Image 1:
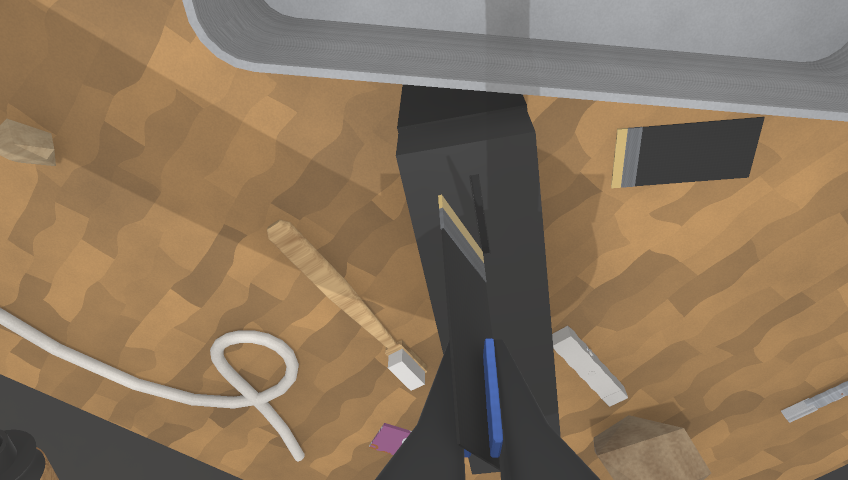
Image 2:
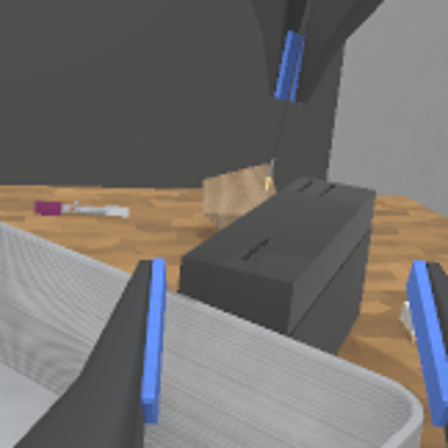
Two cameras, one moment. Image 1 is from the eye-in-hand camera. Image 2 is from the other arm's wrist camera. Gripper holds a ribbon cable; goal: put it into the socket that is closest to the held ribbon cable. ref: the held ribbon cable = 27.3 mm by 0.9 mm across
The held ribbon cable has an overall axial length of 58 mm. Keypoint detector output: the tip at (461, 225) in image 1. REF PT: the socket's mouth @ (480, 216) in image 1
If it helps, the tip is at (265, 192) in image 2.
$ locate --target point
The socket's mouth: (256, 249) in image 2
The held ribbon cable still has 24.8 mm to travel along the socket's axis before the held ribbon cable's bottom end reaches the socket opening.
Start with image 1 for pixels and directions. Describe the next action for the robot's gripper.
Tilt the ribbon cable's tail end 20° to the near side, pivoting on its tip. Twist it 15° clockwise, as seen from its tail end. Move the ribbon cable 5 mm right and 13 mm to the far side. Then push it straight in.

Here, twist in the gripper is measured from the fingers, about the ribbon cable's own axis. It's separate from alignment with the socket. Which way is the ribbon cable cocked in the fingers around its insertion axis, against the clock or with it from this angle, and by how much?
Against the clock, 26°

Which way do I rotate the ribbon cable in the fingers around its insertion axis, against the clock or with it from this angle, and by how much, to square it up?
With the clock, 26°
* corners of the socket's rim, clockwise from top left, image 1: (470, 176), (477, 174), (489, 253), (482, 254)
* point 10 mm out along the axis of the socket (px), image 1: (483, 234)
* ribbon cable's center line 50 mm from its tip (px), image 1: (481, 419)
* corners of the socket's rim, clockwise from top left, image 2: (239, 259), (265, 238), (270, 240), (246, 260)
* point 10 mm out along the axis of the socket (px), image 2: (259, 222)
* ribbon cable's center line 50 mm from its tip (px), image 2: (298, 53)
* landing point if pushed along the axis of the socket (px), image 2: (256, 262)
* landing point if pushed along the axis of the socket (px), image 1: (457, 180)

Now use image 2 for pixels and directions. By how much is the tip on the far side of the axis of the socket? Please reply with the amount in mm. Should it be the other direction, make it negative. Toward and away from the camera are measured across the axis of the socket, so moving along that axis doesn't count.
-14

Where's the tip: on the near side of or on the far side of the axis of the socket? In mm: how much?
near side, 14 mm
